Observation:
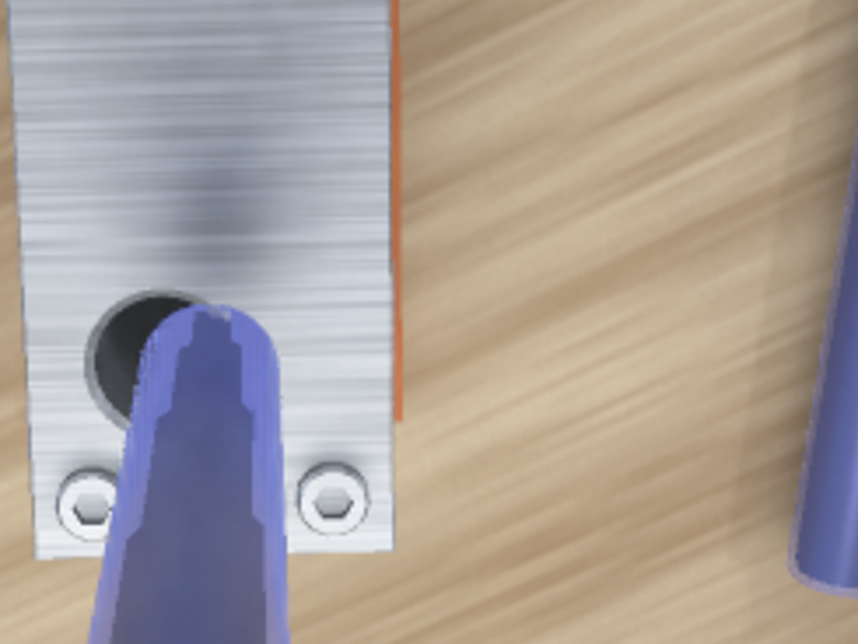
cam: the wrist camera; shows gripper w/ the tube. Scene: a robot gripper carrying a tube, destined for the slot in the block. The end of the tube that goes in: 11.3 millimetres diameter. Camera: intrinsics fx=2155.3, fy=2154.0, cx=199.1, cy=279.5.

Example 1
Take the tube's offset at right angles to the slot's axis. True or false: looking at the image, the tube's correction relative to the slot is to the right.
False

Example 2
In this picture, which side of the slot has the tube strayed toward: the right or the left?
It has strayed toward the right.

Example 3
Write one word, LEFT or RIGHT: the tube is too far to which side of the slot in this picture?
RIGHT

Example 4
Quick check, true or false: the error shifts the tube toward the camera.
True

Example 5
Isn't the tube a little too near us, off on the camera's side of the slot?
Yes

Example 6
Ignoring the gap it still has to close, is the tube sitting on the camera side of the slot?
Yes
